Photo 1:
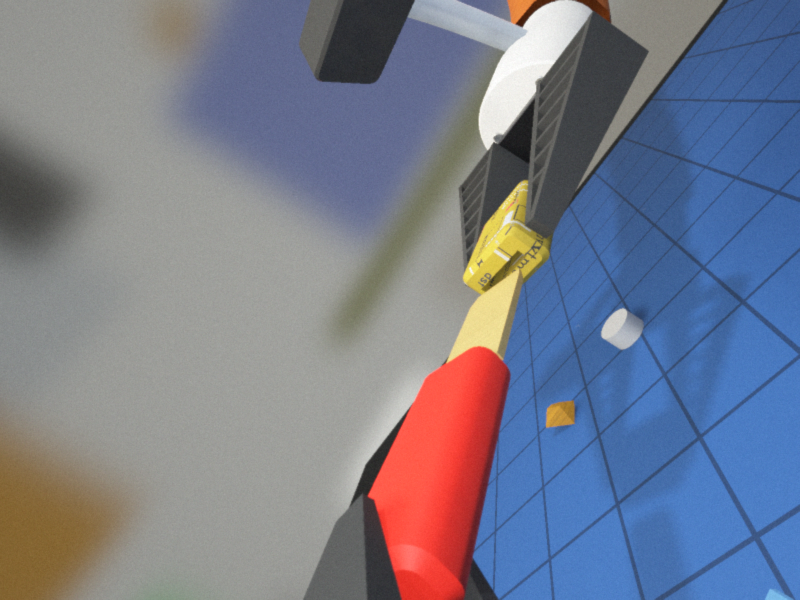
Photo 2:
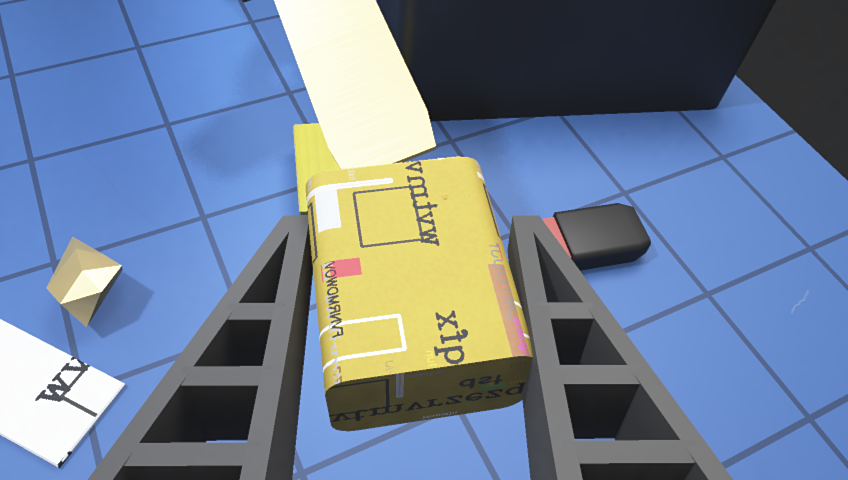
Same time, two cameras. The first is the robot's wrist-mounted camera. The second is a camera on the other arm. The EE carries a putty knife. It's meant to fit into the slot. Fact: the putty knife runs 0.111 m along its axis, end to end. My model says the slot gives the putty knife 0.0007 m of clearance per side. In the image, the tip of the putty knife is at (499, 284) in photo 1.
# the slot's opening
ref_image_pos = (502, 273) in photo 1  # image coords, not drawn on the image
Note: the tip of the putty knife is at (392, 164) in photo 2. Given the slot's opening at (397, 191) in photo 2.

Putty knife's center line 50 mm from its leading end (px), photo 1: (471, 363)
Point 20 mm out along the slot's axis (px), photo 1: (492, 308)
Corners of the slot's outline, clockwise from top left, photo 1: (517, 250), (526, 256), (489, 295), (481, 289)
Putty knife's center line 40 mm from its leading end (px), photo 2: (332, 21)
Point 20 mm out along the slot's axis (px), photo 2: (382, 114)
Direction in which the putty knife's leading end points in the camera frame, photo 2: [0.34, 0.81, -0.47]
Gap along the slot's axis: 6.6 mm
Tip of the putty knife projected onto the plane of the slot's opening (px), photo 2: (397, 191)
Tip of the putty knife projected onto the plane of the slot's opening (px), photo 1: (502, 273)
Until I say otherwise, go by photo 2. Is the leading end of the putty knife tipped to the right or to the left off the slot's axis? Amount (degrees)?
Right, 10°
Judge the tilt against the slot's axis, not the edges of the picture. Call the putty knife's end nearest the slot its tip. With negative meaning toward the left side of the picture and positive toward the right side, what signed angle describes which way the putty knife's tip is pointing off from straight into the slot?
+10°
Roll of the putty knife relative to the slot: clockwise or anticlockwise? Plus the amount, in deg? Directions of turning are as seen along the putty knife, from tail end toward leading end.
Clockwise, 12°
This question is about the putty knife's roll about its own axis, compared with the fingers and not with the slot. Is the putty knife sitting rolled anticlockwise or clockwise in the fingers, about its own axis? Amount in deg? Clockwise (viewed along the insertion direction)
Clockwise, 9°
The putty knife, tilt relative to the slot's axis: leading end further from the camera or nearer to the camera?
Further
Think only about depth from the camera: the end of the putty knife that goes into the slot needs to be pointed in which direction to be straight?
Toward the camera
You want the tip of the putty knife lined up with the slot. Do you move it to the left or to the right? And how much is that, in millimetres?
Left, 0.1 mm
